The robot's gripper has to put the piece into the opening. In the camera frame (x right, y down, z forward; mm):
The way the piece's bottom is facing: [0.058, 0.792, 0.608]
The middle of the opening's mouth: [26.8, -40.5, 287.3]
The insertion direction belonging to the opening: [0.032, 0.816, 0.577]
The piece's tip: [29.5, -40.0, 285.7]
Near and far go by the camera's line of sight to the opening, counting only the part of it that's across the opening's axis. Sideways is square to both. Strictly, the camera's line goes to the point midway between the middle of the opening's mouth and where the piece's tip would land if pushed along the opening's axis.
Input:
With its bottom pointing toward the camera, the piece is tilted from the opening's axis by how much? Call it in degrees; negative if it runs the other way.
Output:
-2
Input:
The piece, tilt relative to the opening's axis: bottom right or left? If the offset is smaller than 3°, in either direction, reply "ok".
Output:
ok
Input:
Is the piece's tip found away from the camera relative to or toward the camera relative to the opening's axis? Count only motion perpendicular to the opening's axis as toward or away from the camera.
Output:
Toward
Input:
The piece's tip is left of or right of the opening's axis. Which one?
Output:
Right
